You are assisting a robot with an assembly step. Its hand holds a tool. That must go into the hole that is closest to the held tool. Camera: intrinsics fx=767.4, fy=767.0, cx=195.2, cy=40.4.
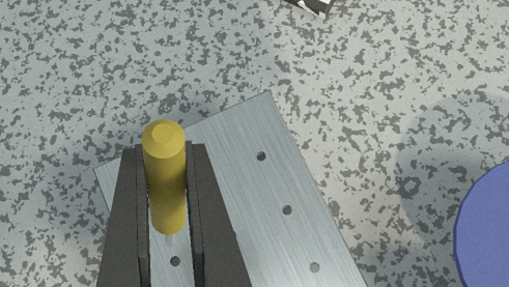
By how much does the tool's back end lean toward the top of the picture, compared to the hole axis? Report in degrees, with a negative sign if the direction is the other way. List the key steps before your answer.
Tip at (170, 246)
50 mm back along its center line: (164, 154)
If it were straight, that would be at (123, 197)
The difference has a component of 43.5 px toward the top of the picture
At about 5.58 px/mm, that's 43.5 / 5.58 = 7.8 mm
Its back end leans asin(7.8 / 50) = 9° that way, so its tip points toward the bottom of the picture
So: +9
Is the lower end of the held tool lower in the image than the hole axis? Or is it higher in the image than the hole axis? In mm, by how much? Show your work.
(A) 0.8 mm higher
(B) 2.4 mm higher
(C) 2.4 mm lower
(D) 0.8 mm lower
Tip at (170, 246), hole at (175, 261)
Gap along the axis ≈ 6.3 mm
Pushed straight in, it lands at (174, 251)
Its miss has a component of 10.2 px toward the top of the picture
Scale that way ≈ 4.28 px/mm
Offset = 10.2 / 4.28 = 2.4 mm
So: B
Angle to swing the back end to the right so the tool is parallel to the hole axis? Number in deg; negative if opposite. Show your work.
Tip at (170, 246)
50 mm back along its center line: (164, 154)
If it were straight, that would be at (123, 197)
The difference has a component of 38.4 px to the right
At about 5.59 px/mm, that's 38.4 / 5.59 = 6.9 mm
Its back end leans asin(6.9 / 50) = 8° that way, so its tip points to the left
So: -8
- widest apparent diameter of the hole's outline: 11 px
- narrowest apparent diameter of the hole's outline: 10 px
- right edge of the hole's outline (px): (180, 261)
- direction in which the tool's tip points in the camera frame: [-0.01, 0.55, 0.83]
